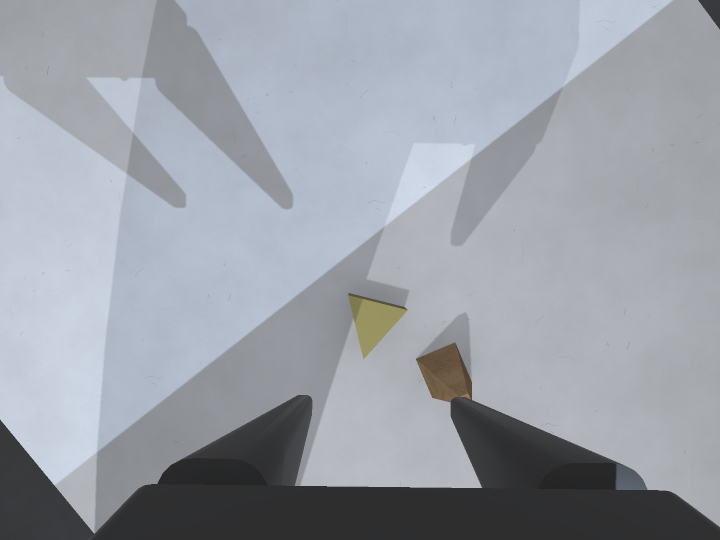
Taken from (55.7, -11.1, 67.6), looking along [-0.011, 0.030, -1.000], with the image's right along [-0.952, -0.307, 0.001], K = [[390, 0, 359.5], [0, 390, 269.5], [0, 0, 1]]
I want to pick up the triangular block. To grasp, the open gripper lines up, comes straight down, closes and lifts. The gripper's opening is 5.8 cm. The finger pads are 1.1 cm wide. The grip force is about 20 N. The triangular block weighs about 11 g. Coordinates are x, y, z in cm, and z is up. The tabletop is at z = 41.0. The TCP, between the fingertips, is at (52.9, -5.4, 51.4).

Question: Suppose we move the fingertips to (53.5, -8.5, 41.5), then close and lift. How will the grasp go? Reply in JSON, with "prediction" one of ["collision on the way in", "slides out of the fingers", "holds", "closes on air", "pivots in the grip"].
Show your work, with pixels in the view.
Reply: Open fingertips: (335, 304) and (421, 305)
Their height above the table: 0.5 cm
Way in: clear.
The fingers overlap it by 1.2 cm from their tips.
Width at the pads: 3.6 cm
Once gripped, the pads press on it about 5° from head-on.
Weight: about 11 g
Center of mass: (372, 319), 1.0 cm horizontally from the middle of where it's gripped
The pads can hold that.
Answer: {"prediction": "holds"}
